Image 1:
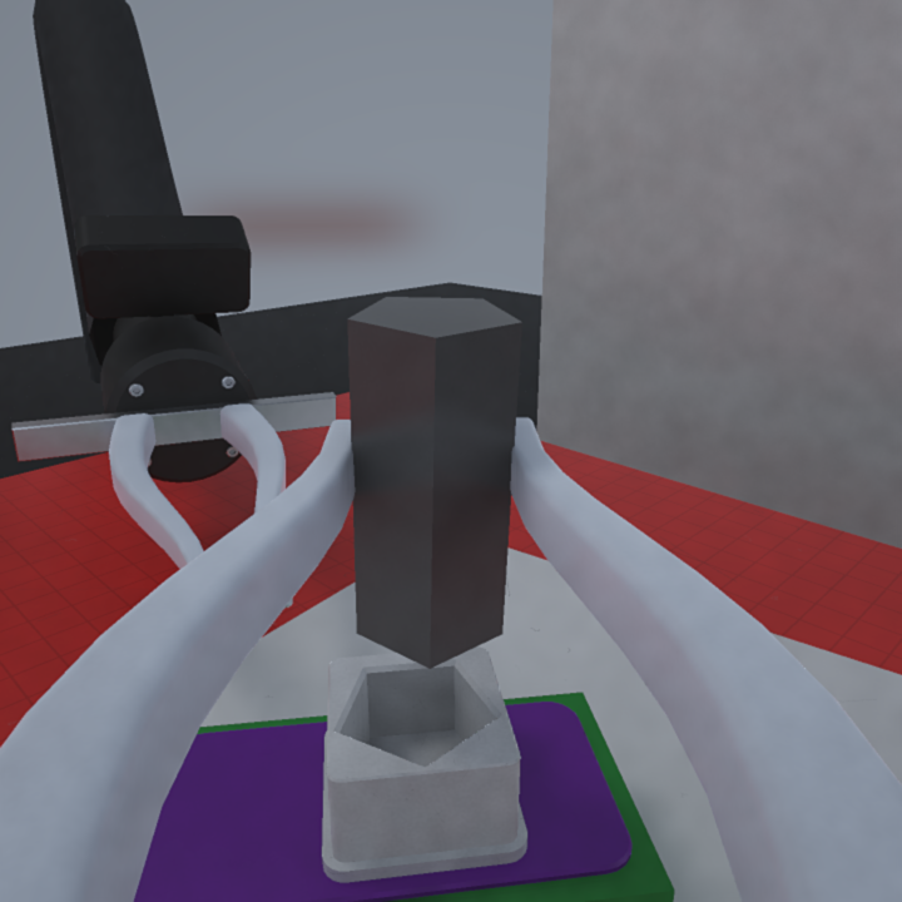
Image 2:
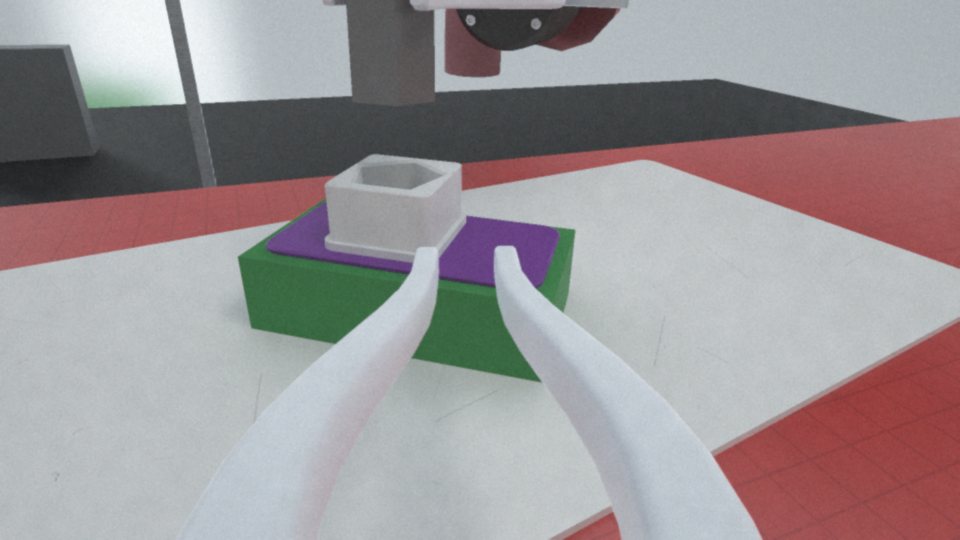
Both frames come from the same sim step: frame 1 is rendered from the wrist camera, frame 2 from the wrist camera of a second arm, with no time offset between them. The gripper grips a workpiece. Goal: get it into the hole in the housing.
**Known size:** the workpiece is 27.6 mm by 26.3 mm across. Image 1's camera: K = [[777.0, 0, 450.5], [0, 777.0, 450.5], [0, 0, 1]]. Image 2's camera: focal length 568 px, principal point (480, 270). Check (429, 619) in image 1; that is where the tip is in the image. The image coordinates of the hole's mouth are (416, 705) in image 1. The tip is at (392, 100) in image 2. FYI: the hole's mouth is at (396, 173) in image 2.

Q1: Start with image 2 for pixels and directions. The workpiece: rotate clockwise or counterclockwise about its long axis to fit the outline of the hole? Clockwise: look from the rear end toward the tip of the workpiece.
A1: Counterclockwise
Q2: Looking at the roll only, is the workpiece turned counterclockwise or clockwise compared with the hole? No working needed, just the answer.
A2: Clockwise
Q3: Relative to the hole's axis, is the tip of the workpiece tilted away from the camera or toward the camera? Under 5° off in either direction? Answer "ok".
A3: ok
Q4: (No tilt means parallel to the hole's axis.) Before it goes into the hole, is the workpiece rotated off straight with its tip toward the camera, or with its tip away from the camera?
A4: It's rotated with its tip toward the camera.
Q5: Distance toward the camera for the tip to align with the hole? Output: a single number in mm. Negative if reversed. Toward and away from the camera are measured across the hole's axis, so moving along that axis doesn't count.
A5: 5.8
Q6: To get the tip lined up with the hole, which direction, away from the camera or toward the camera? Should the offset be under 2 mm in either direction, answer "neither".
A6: Toward
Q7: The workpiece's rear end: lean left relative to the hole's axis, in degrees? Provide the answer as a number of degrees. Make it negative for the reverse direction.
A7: -0.4
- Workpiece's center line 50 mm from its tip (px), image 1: (434, 374)
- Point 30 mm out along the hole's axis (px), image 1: (413, 579)
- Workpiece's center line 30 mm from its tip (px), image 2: (389, 3)
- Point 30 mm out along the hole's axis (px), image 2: (393, 84)
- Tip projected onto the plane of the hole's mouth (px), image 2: (395, 168)
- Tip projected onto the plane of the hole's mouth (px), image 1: (431, 720)
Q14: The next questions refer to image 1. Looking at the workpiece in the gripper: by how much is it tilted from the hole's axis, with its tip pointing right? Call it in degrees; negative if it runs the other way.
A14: -1.4
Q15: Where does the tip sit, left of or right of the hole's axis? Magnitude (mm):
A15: Right, 3.0 mm
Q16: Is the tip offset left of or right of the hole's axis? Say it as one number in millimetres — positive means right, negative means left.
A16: 3.0
